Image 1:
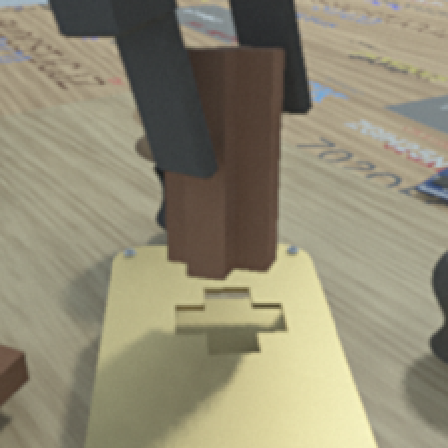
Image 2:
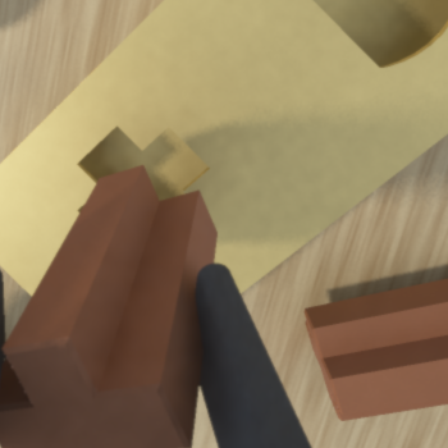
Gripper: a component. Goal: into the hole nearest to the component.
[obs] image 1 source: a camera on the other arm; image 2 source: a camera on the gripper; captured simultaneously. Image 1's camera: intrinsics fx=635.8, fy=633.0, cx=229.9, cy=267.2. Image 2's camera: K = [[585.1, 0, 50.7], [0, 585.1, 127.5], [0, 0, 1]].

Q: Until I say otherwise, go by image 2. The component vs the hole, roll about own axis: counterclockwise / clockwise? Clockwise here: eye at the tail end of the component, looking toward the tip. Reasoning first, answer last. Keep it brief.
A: Across its tip, its midline runs from [92, 240] to [206, 210]
Matched to the hole, that would run from [105, 258] to [192, 191]
So it's rolled about 22° clockwise
=> clockwise
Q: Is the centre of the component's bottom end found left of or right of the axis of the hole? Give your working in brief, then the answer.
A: Tip at [147, 226], hole at [141, 189]
Gap along the axis ≈ 19.3 mm
Pushed straight in, it lands at [149, 197]
Its miss has a component of 8.2 px right
Scale that way ≈ 4.09 px/mm
Offset = 8.2 / 4.09 = 2.0 mm
=> right
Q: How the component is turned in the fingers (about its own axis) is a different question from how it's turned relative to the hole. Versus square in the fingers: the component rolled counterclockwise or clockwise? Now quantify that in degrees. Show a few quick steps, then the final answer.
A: Across its tip, its midline runs from [92, 240] to [206, 210]
Square in the fingers, that would run from [87, 216] to [210, 236]
So it's rolled about 26° counterclockwise
=> counterclockwise, 26°
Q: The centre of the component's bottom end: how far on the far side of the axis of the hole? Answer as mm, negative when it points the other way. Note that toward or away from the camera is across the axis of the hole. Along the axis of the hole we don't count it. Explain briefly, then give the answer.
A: Image 2: tip at [147, 226], hole at [141, 189]
Image 1: tip at [222, 261], hole at [230, 318]
Let g be the gap along the axis, d the offset away from image 2's camera, and s the offset to the right in image 2
s ≈ 2.0 mm
In image 2 it looks 7.6 mm out along the axis: 0.31 g + 0.95 d - 0.02 s = 7.6
In image 1 it looks 15.3 mm out along the axis: 0.8 g + 0.41 d - 0.43 s = 15.3
Solving: g = 19.3 mm, d = 1.7 mm
=> 1.7
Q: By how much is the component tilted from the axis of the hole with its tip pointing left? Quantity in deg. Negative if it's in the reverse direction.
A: -7
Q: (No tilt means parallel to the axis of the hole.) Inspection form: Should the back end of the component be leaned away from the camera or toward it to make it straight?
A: The back end should be leaned 9° toward the camera.
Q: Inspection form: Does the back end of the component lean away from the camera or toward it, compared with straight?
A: The back end leans 9° away from the camera.
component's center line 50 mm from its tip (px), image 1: [222, 69]
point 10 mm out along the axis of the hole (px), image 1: [231, 289]
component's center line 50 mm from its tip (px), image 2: [87, 401]
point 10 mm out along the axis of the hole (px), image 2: [140, 203]
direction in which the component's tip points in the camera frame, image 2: [0.31, -0.34, 0.89]
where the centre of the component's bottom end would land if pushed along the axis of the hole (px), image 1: [221, 318]
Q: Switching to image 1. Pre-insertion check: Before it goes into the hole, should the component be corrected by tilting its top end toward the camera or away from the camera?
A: Its top end should be tilted 11° toward the camera.
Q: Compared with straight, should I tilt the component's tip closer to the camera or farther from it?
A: Farther from the camera.
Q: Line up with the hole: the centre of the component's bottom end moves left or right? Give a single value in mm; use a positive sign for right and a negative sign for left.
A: 2.6
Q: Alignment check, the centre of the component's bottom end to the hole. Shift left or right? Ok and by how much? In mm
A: right, 2.6 mm
